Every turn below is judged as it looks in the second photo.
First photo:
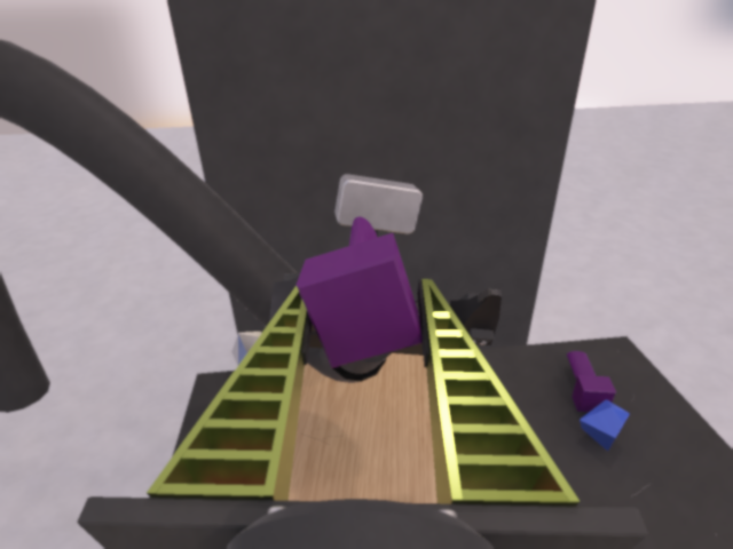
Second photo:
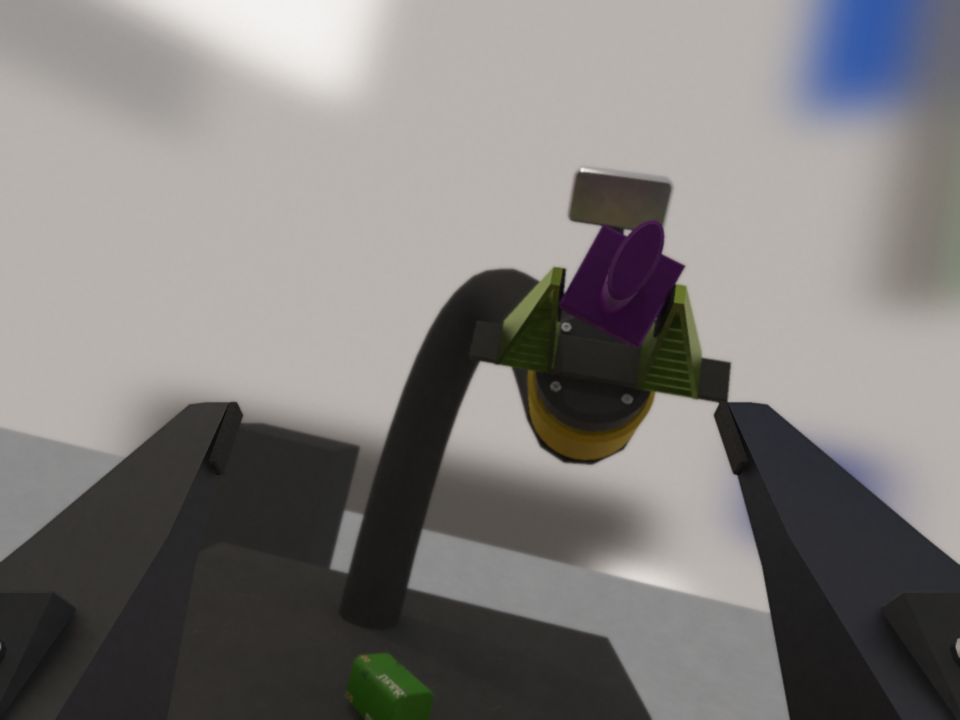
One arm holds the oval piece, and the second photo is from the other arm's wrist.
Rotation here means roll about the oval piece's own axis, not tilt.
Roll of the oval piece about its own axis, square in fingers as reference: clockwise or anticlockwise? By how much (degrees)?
Clockwise, 19 degrees

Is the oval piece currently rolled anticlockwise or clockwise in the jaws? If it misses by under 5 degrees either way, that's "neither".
Clockwise
